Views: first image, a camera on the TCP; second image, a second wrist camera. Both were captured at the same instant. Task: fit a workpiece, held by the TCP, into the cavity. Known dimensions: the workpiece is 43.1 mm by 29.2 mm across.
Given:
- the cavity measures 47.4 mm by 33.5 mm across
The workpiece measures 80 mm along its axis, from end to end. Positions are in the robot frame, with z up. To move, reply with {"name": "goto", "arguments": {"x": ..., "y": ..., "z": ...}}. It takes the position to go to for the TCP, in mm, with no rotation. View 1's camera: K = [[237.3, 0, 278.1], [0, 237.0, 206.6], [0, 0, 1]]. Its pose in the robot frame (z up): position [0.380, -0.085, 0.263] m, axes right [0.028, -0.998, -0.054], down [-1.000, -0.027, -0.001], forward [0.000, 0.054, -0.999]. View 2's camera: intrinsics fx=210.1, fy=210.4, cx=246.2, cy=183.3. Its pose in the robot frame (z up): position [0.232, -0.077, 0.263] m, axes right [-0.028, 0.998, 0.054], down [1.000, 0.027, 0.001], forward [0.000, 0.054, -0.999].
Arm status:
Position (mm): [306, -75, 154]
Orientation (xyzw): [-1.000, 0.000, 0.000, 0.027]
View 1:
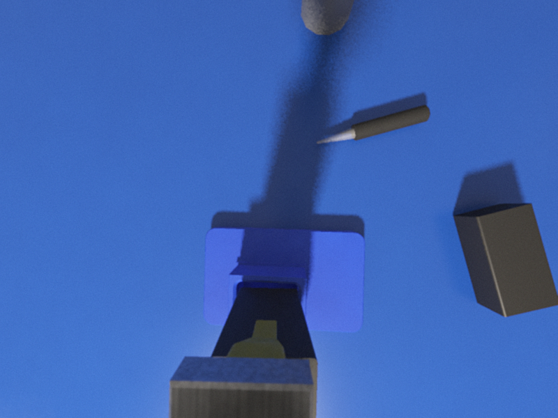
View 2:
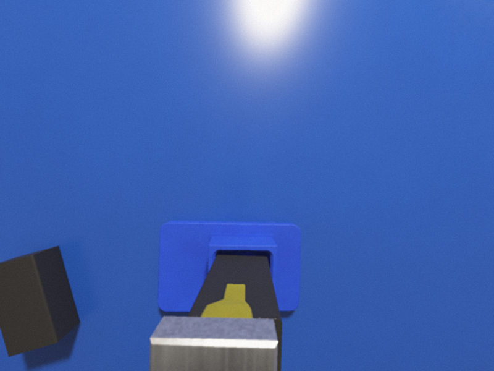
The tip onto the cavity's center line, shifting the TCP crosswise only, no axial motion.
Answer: {"name": "goto", "arguments": {"x": 306, "y": -74, "z": 154}}
